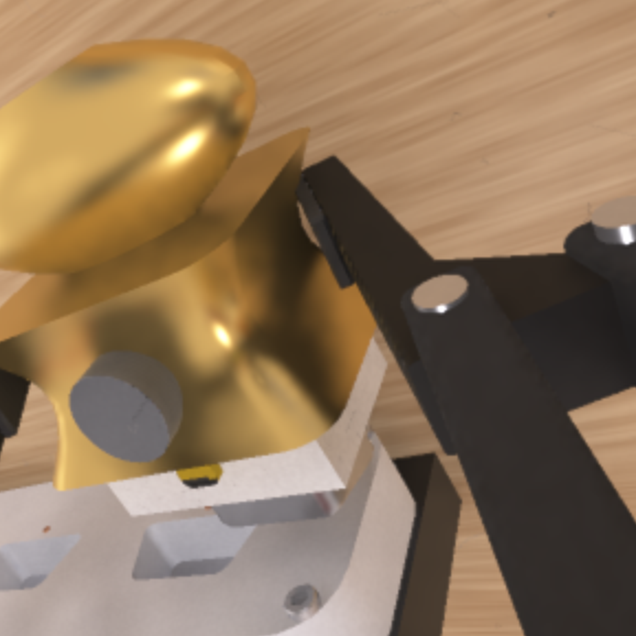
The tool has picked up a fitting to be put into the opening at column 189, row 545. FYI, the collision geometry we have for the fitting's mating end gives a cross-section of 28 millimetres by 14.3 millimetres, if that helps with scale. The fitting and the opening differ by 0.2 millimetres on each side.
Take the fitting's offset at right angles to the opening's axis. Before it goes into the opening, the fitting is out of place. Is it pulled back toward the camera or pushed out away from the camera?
Pulled back
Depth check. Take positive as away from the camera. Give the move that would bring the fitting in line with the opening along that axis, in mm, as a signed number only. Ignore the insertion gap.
+17.6
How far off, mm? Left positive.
-19.5 mm
